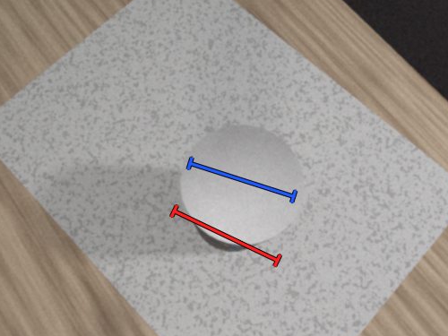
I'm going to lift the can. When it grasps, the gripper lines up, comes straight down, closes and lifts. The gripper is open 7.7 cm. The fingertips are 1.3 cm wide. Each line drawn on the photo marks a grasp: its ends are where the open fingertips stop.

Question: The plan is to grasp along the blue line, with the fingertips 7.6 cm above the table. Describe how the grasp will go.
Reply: It's held firmly, and lifts cleanly.
